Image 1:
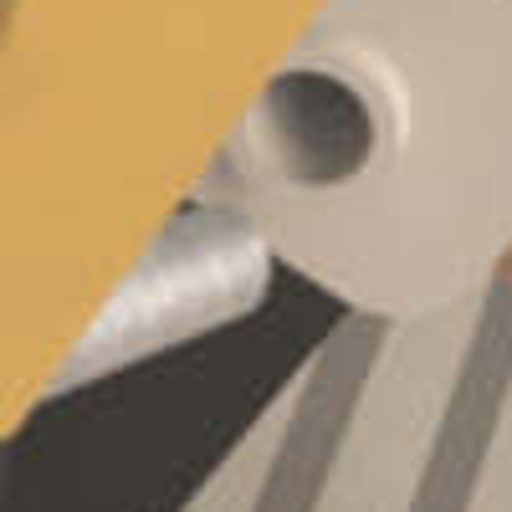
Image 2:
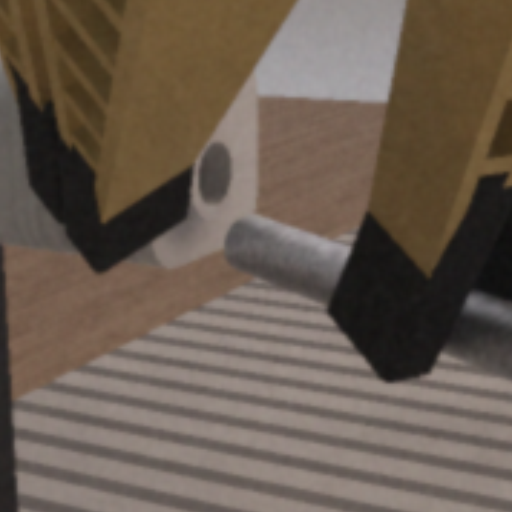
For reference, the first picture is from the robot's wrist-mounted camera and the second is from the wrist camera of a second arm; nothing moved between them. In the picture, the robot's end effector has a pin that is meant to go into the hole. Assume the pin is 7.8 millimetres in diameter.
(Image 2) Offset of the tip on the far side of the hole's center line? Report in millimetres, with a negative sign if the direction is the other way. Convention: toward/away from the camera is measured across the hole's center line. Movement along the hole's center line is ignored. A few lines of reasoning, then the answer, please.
Image 2: tip at [248, 243], hole at [215, 174]
Image 1: tip at [223, 259], hole at [308, 128]
Let g be the gap along the axis, d the offset away from image 2's camera, and s the offset downward in image 2
s ≈ 8.6 mm
In image 2 it looks 5.4 mm out along the axis: 0.86 g + 0.5 d - 0.01 s = 5.4
In image 1 it looks -1.0 mm across the axis (right is positive): 0.93 d - 0.38 s = -1.0
Solving: g = 5.0 mm, d = 2.4 mm
Answer: 2.4
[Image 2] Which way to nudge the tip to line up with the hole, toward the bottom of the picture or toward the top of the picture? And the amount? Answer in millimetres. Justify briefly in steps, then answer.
Tip at [248, 243], hole at [215, 174]
Gap along the axis ≈ 5.0 mm
Pushed straight in, it lands at [216, 239]
Its miss has a component of 64.2 px toward the bottom of the picture
Scale that way ≈ 7.43 px/mm
Offset = 64.2 / 7.43 = 8.6 mm
Answer: 8.6 mm up
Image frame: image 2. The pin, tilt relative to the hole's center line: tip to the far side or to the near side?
far side
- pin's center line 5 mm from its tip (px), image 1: [175, 279]
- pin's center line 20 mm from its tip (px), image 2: [339, 277]
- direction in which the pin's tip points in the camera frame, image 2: [-0.47, -0.29, 0.83]
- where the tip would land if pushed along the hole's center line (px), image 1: [244, 220]
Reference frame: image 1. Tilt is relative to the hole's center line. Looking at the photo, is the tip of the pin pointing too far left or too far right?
It's pointing too far right.
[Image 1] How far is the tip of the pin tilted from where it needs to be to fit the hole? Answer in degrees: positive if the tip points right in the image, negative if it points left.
+26°
